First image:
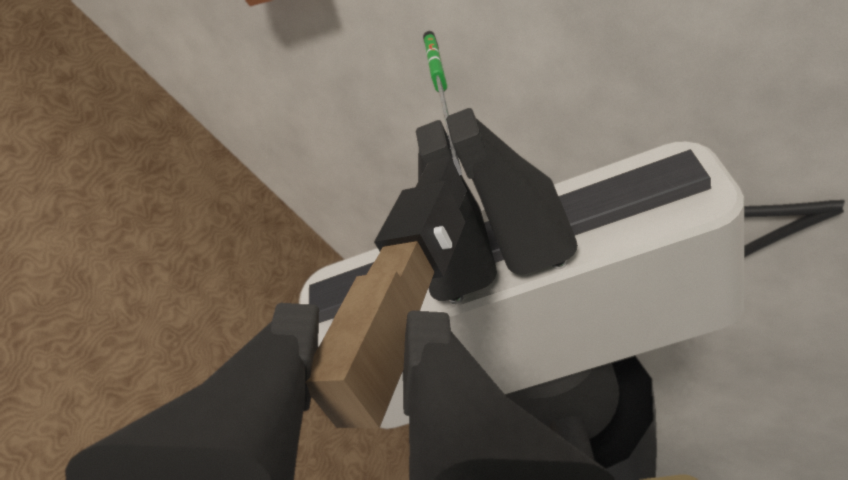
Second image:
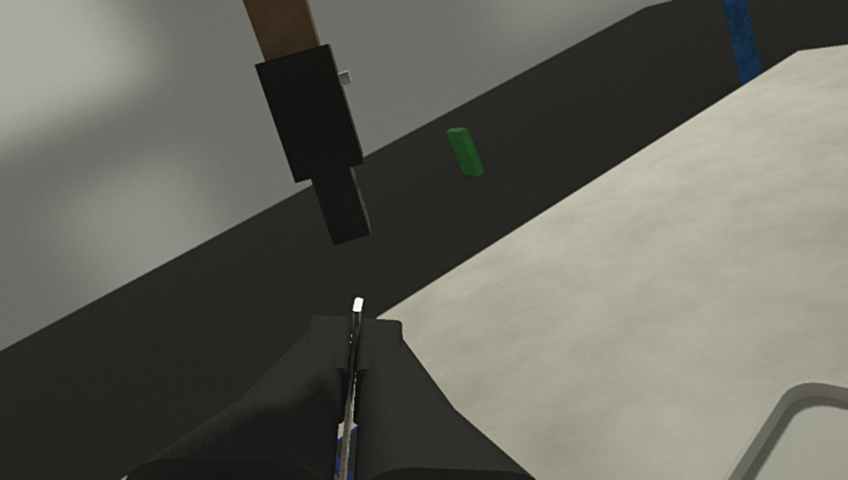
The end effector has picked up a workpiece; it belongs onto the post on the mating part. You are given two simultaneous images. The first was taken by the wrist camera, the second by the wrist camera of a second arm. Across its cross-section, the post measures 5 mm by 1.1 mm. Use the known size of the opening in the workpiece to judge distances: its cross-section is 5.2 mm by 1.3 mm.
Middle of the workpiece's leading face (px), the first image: [447, 176]
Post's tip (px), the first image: [457, 167]
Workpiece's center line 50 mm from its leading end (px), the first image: [377, 326]
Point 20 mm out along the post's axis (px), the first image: [466, 207]
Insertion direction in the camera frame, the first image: [-0.06, -0.57, 0.82]
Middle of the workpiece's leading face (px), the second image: [352, 232]
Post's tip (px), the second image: [358, 304]
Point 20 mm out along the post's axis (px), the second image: [367, 193]
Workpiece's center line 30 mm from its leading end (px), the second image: [296, 59]
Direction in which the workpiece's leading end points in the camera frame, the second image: [0.26, 0.91, 0.31]
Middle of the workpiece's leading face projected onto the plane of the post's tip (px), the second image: [347, 292]
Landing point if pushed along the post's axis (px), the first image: [443, 155]
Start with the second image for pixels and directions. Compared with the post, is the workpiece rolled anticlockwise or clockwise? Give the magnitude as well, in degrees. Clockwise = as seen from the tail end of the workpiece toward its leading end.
Anticlockwise, 6 deg
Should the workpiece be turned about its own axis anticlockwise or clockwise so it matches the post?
Clockwise
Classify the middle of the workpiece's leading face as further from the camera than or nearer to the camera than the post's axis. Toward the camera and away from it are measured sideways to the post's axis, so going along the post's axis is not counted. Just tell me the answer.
Further
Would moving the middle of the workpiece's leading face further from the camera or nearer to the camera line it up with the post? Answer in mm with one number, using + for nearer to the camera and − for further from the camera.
4.8
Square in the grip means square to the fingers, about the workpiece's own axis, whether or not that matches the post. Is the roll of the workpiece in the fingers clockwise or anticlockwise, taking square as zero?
Anticlockwise
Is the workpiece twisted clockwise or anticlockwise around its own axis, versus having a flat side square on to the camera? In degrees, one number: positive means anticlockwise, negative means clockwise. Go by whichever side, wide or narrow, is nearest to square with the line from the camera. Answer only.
-5
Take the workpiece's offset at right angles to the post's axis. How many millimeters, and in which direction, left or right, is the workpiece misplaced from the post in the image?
2.1 mm, left
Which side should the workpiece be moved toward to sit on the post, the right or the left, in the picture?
right
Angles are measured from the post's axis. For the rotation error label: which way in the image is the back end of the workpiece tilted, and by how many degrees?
Left, 22°
